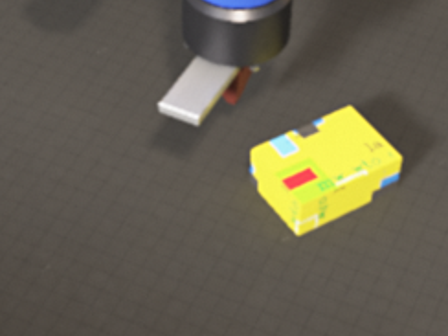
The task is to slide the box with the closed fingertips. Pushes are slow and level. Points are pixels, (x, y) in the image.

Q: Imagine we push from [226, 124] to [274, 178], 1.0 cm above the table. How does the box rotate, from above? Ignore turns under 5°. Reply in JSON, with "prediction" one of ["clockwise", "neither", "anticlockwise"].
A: {"prediction": "anticlockwise"}
